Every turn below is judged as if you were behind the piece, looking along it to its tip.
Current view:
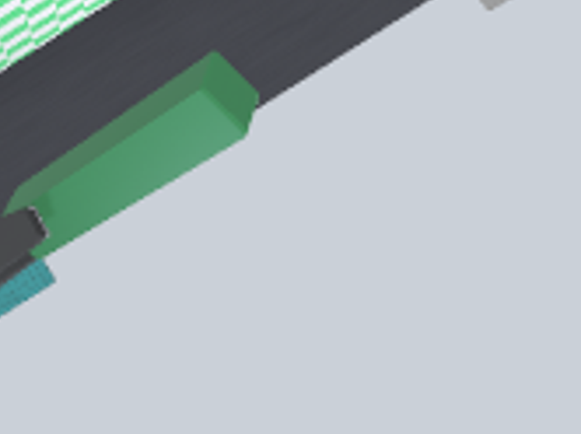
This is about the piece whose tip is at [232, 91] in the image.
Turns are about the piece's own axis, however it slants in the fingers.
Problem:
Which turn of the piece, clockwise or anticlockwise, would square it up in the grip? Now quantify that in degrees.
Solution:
Anticlockwise, 27.9°
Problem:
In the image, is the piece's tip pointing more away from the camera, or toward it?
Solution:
Toward
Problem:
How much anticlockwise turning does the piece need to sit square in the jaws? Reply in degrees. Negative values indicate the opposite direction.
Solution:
27.9
